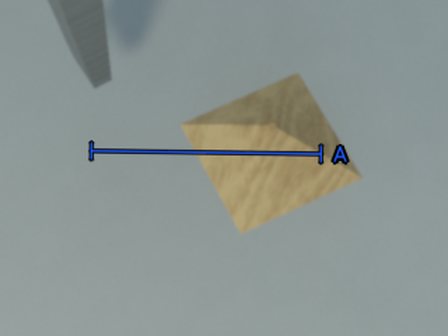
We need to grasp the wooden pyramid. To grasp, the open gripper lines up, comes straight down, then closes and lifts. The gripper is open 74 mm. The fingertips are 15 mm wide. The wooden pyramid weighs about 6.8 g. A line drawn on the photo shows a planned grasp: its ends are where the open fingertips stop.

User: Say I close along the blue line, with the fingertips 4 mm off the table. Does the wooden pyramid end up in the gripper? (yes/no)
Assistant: no
